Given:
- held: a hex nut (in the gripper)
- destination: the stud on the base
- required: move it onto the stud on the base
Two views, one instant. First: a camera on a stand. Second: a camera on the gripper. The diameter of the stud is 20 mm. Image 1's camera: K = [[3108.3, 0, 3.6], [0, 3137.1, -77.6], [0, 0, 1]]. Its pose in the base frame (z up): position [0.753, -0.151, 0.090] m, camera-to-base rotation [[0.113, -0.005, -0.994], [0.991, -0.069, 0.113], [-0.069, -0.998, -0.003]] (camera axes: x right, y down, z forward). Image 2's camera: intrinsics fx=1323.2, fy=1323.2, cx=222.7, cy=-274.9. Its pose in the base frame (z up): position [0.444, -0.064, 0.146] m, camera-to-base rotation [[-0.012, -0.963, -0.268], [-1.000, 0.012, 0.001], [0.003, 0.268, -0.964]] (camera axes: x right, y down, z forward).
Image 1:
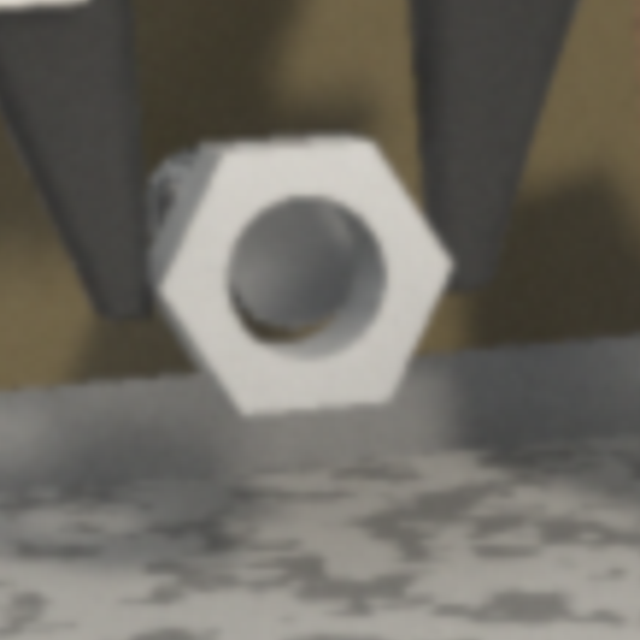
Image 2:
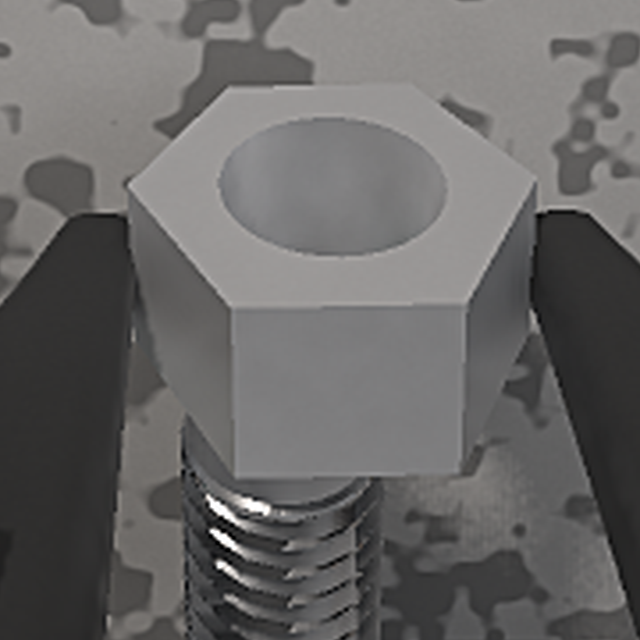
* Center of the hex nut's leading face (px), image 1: (278, 265)
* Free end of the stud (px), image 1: (297, 255)
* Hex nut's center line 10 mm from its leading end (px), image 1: (295, 272)
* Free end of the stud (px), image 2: (281, 426)
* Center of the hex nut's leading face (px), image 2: (331, 338)
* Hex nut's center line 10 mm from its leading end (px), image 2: (332, 247)
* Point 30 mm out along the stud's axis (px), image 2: (281, 151)
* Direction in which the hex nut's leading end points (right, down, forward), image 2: [0.02, 0.96, 0.28]
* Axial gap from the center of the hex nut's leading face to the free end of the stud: 10.1 mm
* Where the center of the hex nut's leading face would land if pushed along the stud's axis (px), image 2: (330, 426)
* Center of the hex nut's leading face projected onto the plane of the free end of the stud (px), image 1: (263, 257)

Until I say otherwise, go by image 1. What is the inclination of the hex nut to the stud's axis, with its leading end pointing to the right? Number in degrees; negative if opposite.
0

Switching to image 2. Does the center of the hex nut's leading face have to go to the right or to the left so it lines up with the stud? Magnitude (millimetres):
4.7 mm left
